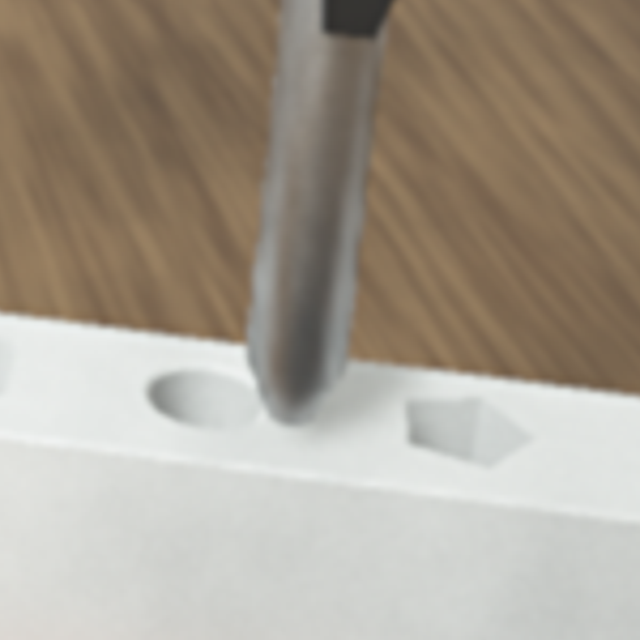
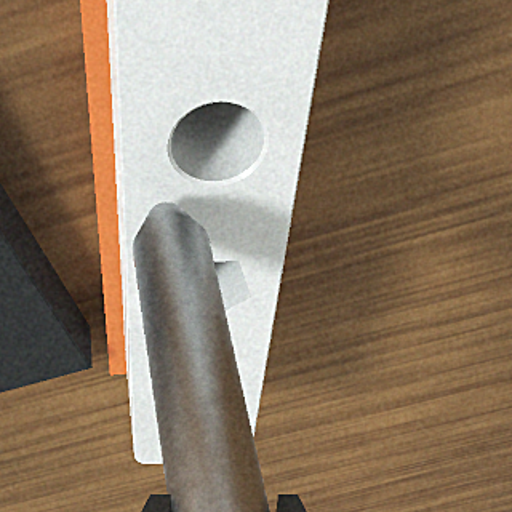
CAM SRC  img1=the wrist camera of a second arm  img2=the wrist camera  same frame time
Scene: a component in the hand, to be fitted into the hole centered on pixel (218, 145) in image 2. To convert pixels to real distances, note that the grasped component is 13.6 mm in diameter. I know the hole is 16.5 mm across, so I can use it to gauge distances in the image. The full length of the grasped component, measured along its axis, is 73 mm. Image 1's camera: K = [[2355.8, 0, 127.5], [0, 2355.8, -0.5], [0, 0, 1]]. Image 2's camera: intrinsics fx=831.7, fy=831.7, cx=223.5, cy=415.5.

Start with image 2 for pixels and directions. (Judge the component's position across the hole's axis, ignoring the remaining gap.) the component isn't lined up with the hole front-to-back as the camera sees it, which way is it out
back, away from the camera
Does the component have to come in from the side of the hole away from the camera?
Yes
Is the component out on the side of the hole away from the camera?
Yes
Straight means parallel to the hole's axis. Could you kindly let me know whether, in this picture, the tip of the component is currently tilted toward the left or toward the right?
The tip is tilted toward the left.
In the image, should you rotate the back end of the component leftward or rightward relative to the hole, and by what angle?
Leftward, 2°
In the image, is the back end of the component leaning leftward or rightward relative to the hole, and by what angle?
Rightward, 2°
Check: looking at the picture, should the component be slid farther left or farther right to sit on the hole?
Farther right
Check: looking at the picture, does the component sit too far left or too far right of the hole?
Too far left
